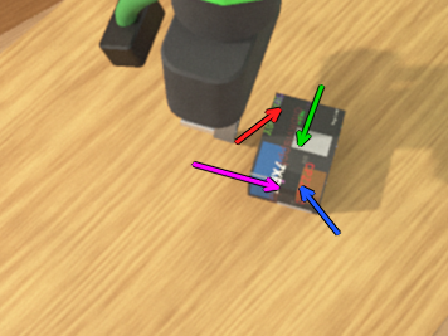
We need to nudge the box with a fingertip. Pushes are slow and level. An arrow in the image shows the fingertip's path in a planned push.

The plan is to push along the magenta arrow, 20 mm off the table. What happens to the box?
It slides, and turns counterclockwise by about 30° (seen from above).
